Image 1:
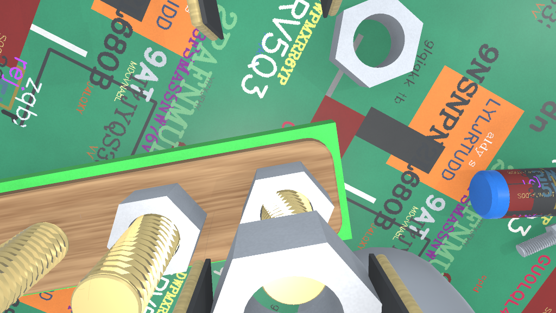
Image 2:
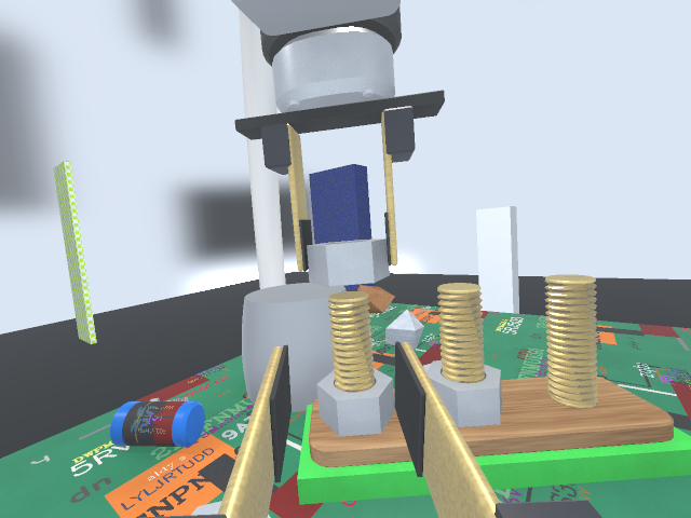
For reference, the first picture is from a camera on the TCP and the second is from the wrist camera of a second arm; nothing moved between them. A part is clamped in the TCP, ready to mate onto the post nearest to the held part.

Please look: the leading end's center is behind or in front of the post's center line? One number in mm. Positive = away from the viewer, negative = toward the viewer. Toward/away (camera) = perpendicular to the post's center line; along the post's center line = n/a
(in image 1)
-5.6

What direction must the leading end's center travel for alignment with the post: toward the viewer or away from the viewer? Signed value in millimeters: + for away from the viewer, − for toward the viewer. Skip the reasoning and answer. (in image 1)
5.6

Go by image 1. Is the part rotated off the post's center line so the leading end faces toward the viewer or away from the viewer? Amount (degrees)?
0°

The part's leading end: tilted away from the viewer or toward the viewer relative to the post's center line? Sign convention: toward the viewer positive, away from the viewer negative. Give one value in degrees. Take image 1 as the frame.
0

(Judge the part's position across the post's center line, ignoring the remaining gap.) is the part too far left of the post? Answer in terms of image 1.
yes
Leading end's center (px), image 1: (288, 276)
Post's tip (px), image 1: (294, 274)
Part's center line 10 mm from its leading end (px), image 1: (291, 296)
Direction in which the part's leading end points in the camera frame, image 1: [-0.03, -0.23, 0.97]
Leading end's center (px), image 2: (349, 279)
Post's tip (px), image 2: (348, 295)
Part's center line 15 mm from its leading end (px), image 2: (347, 252)
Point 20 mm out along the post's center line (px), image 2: (345, 260)
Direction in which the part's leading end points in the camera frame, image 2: [0.08, 0.99, 0.08]
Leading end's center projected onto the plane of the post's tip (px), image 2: (350, 296)
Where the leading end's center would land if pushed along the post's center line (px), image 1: (287, 259)
